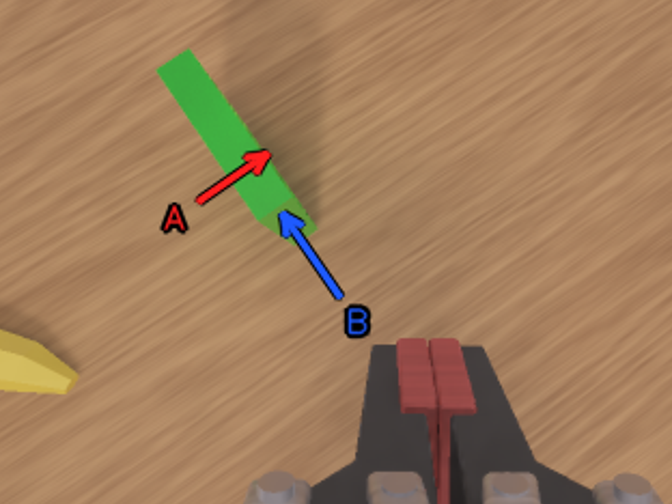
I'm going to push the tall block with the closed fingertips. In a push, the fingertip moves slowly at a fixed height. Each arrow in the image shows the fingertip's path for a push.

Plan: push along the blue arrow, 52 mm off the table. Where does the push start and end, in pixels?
From (339, 296) to (283, 215)

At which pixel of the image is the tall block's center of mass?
(250, 162)

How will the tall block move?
It slides along with almost no turn.
